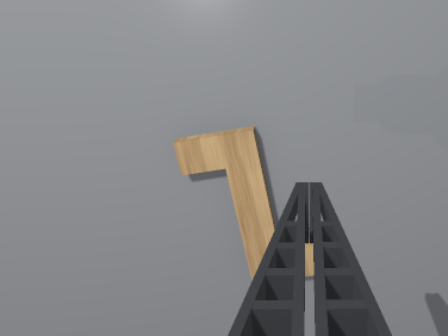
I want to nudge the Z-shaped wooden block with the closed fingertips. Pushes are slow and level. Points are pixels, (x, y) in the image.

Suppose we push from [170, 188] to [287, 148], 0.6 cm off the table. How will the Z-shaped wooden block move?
It slides, and turns clockwise by about 35° (seen from above).
